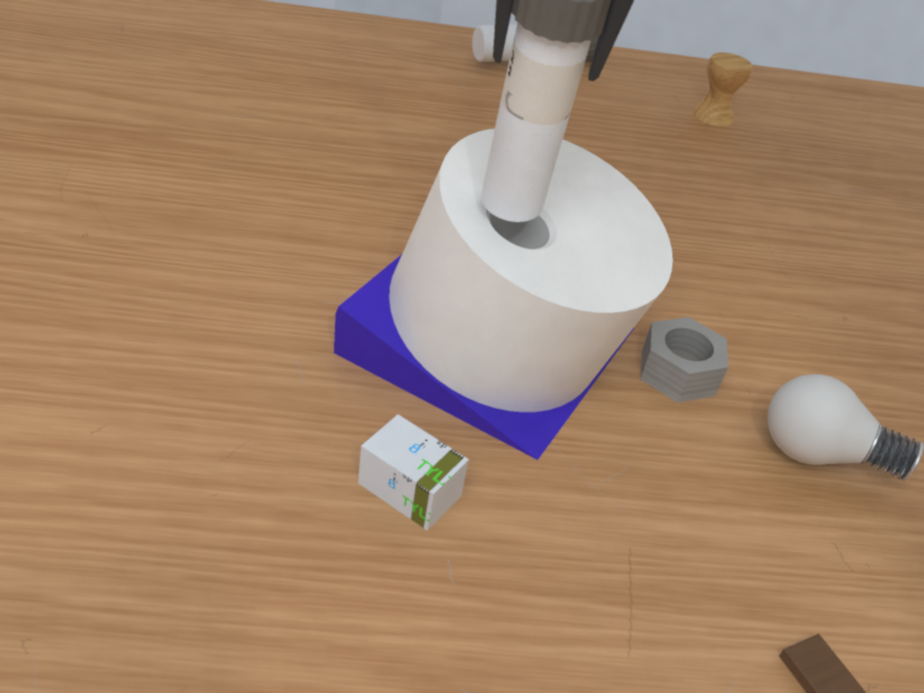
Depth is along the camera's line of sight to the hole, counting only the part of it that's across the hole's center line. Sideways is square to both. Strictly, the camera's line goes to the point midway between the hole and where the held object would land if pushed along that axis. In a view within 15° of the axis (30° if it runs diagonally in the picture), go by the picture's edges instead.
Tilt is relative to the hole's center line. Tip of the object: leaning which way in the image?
Right
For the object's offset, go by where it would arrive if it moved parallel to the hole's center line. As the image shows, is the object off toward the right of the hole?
No
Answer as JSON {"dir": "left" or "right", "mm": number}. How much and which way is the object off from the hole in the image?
{"dir": "left", "mm": 6}
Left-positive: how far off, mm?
6 mm
